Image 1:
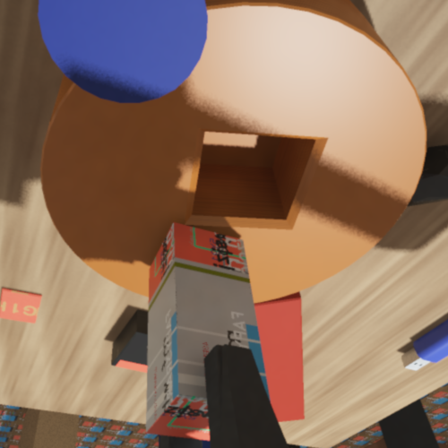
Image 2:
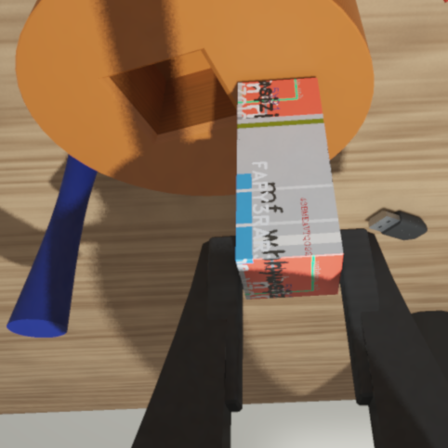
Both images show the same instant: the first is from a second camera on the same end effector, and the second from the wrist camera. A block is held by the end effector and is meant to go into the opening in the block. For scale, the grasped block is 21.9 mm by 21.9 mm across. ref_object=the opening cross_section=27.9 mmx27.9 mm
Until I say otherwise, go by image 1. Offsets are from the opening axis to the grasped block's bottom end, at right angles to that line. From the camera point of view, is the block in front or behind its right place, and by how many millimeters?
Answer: Behind, 24 mm
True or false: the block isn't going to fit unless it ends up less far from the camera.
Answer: True
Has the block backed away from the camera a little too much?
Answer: Yes
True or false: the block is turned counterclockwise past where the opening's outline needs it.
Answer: False
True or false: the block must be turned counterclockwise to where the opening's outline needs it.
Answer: True
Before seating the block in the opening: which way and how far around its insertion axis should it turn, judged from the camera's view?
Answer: counterclockwise 15°
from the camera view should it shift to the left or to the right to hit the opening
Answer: to the right
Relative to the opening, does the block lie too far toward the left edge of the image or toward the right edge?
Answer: It lies too far toward the left edge.
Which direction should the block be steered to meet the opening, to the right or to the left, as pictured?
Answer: It should be steered to the right.
